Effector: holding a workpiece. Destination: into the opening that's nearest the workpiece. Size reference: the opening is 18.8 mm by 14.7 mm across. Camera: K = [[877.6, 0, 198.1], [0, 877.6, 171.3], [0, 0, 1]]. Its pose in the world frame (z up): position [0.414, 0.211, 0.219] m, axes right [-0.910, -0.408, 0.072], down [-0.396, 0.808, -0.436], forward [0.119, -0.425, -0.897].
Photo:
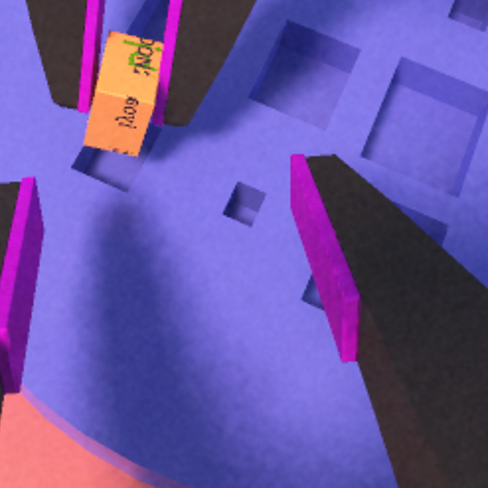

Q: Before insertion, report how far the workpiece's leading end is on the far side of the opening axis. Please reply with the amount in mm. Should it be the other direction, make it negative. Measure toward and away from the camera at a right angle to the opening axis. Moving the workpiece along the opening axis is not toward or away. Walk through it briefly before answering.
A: Lower end at (115, 121), opening at (117, 148)
Gap along the axis ≈ 13.1 mm
Pushed straight in, it lands at (116, 149)
Its miss has a component of 1.0 px nearer to the camera
Scale that way ≈ 3.78 px/mm
Offset = 1.0 / 3.78 = 0.3 mm
Answer: -0.3
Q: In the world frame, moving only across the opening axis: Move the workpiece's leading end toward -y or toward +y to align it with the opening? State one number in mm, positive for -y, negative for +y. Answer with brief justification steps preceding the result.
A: Move to the right ≈ 0.1 mm, along [-0.89, -0.46, 0.00]
Move further from the camera ≈ 0.3 mm, along [0.46, -0.89, 0.00]
y: 0.1 × -0.46 + 0.3 × -0.89 = -0.3 mm
Answer: 0.3
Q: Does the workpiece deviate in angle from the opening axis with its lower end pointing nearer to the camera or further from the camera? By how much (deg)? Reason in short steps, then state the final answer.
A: Lower end at (115, 121)
20 mm back along its center line: (131, 67)
If it were straight, that would be at (114, 73)
The difference has a component of 6.8 px further from the camera
At about 4.22 px/mm, that's 6.8 / 4.22 = 1.6 mm
Its rear end leans asin(1.6 / 20) = 5° that way, so its lower end points nearer to the camera
Answer: Nearer, 5°
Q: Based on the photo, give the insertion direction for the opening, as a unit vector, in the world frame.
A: [0.00, 0.00, -1.00]
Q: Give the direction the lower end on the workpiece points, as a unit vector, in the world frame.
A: [0.11, 0.15, -0.98]
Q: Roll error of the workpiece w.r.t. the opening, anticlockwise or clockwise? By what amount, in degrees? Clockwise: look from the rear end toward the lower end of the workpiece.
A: Anticlockwise, 17°
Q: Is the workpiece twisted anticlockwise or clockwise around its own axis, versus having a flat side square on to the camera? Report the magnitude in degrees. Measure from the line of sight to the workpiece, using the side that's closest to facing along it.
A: Anticlockwise, 4°
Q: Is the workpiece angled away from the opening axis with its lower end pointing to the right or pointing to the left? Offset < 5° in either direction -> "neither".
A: Left
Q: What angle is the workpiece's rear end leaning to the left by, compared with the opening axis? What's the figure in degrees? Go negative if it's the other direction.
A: -10
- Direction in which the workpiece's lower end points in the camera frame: [-0.23, 0.50, 0.83]
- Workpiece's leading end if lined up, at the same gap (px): (116, 120)
